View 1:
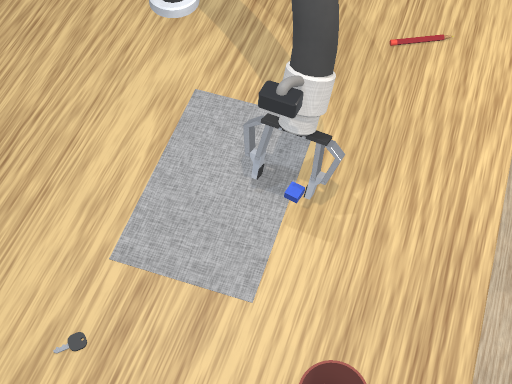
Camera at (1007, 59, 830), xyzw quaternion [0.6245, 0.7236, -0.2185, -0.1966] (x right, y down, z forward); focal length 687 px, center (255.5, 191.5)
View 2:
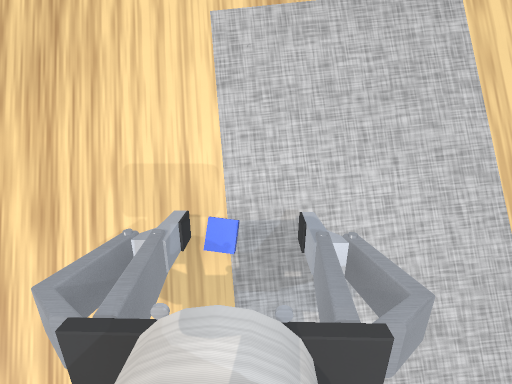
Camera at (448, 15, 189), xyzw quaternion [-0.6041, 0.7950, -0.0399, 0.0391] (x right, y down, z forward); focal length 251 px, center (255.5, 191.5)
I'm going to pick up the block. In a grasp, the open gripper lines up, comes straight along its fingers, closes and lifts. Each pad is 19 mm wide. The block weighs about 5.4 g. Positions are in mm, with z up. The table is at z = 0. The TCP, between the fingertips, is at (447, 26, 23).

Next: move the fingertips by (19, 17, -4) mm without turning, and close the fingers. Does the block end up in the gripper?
No

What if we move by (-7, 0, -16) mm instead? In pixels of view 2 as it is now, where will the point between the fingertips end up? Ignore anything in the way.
(248, 233)
